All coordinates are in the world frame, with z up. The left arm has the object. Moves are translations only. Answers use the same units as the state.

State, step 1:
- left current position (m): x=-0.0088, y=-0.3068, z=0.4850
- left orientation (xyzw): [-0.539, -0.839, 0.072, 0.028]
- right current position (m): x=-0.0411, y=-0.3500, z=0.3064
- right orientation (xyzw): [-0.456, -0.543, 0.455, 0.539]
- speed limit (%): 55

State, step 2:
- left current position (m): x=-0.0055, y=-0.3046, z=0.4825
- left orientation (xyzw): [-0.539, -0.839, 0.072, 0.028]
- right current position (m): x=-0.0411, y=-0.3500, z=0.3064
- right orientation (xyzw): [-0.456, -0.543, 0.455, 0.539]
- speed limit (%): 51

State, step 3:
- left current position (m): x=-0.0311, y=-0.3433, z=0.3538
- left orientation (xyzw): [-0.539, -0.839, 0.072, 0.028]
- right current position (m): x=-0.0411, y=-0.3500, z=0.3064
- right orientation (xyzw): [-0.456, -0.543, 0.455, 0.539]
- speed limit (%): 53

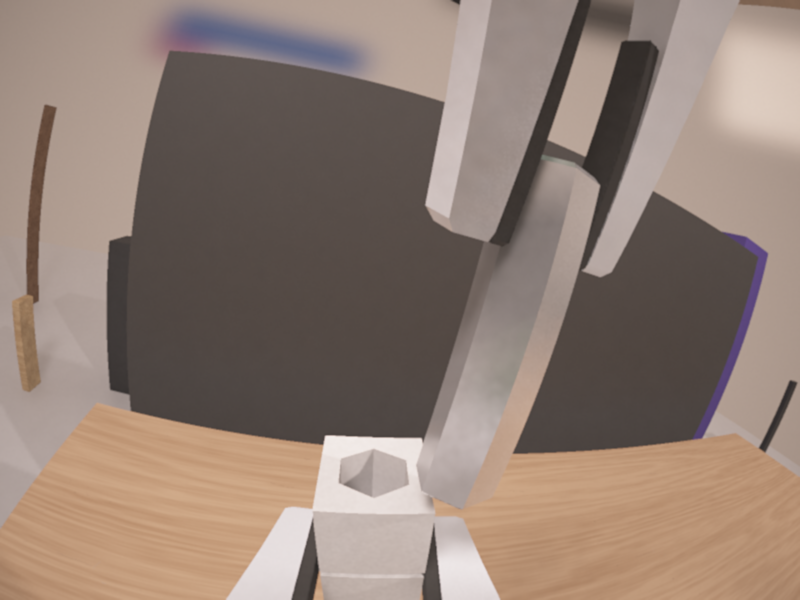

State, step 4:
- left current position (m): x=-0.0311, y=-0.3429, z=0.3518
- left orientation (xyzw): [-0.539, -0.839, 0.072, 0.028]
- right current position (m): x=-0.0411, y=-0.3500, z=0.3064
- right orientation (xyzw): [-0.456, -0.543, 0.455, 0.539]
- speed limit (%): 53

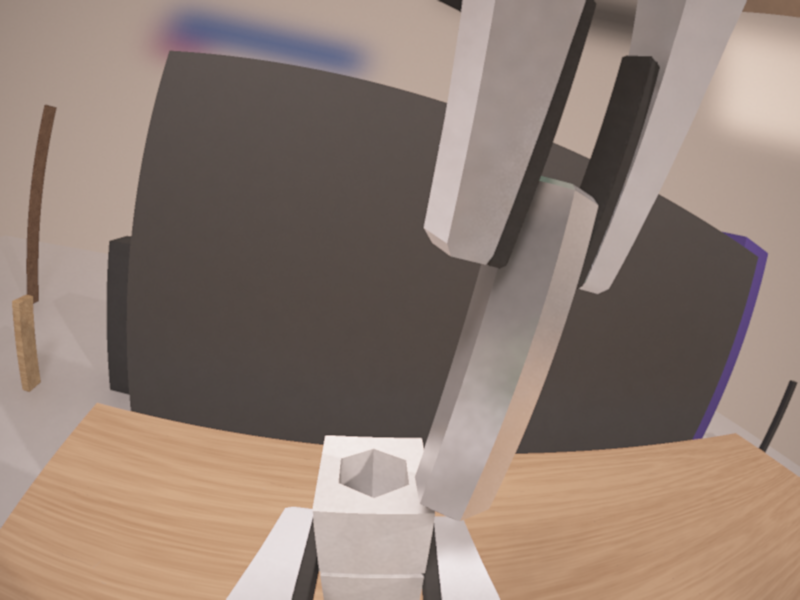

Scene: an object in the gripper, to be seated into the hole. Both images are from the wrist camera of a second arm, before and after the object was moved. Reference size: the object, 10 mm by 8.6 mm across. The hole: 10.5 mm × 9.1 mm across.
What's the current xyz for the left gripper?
x=-0.0311, y=-0.3429, z=0.3518

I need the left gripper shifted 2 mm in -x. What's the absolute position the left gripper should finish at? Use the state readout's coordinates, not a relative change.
x=-0.0331, y=-0.3429, z=0.3518
